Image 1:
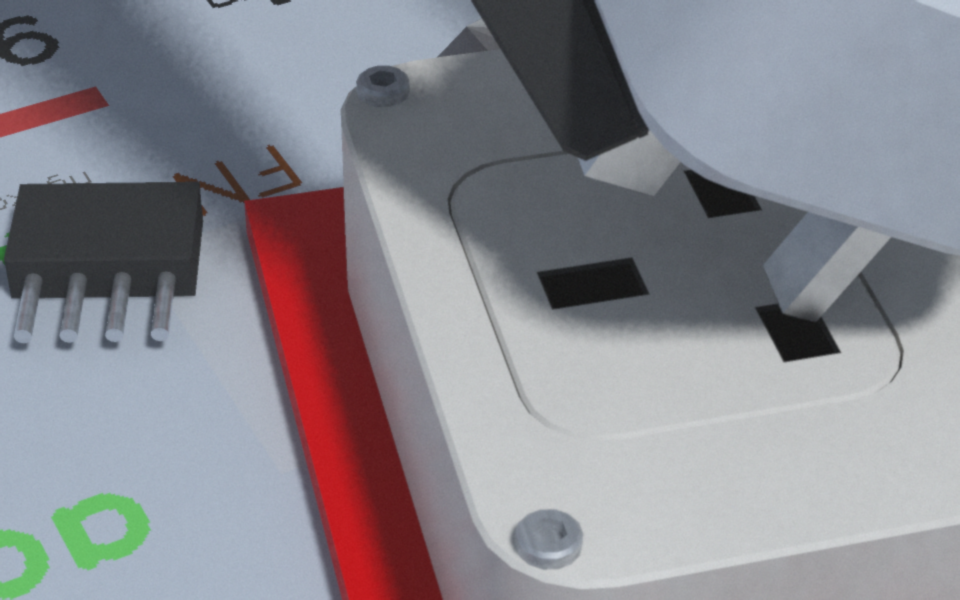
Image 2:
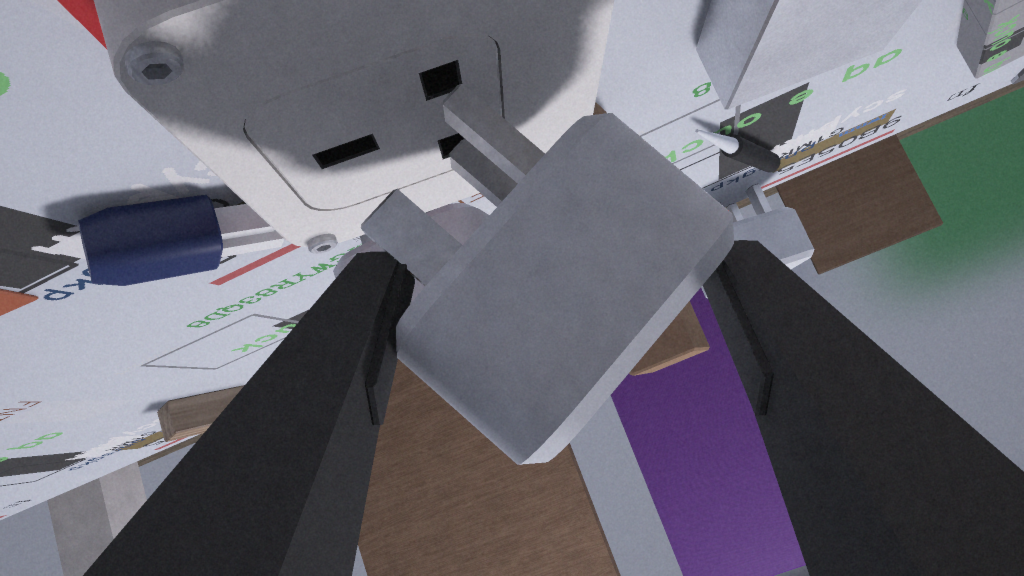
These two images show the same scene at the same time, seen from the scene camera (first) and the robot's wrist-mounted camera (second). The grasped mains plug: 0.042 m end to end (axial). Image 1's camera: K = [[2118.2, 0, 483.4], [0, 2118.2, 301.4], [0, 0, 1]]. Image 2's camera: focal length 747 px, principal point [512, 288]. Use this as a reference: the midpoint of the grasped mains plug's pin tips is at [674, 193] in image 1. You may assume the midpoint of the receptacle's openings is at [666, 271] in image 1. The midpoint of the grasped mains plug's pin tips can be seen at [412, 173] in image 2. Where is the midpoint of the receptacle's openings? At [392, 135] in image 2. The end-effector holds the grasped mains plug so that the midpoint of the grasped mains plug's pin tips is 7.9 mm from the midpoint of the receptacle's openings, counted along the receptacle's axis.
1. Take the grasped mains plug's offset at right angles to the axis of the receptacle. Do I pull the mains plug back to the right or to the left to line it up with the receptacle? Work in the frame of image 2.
left
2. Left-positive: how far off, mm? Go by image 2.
-0.9 mm
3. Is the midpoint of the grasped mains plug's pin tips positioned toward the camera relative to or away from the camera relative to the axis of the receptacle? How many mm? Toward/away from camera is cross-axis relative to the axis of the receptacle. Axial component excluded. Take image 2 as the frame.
toward, 2.0 mm
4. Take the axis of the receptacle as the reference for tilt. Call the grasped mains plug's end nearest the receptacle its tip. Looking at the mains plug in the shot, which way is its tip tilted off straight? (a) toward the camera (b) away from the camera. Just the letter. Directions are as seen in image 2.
a
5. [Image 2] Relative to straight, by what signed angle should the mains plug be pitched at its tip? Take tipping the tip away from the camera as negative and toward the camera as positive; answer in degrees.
-6°
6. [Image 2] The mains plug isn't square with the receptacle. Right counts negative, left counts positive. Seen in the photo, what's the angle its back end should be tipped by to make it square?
29°
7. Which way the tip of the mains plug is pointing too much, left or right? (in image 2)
It points too much to the left.
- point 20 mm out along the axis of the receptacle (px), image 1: [681, 104]
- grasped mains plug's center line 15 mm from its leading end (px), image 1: [763, 80]
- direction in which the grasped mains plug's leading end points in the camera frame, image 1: [-0.50, 0.66, 0.56]
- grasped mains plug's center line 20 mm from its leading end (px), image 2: [511, 259]
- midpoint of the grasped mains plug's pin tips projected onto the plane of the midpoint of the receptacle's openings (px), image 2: [395, 128]
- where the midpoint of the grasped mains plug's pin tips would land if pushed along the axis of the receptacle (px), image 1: [669, 257]
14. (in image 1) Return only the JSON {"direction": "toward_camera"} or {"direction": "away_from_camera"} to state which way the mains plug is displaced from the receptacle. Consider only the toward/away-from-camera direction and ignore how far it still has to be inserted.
{"direction": "away_from_camera"}
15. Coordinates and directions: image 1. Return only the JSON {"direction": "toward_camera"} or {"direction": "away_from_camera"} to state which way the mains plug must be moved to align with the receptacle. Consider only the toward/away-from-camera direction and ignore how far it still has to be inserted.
{"direction": "toward_camera"}
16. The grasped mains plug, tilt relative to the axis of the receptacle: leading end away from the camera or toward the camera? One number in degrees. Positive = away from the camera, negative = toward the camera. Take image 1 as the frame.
-5
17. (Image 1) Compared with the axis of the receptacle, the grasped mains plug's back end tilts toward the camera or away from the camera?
away
